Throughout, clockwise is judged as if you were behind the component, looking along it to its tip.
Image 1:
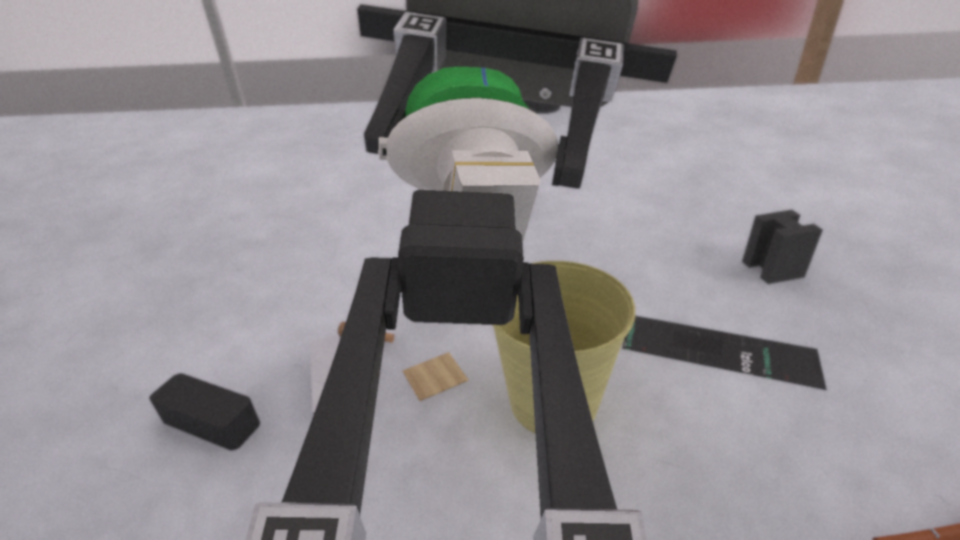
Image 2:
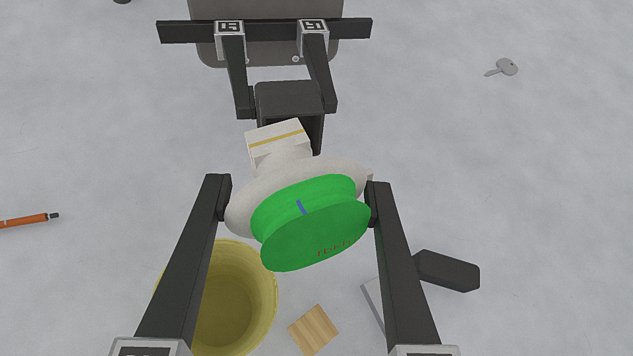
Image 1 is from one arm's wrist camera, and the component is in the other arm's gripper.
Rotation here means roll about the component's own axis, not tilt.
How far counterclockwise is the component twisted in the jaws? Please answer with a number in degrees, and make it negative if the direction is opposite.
5

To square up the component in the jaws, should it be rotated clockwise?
Yes
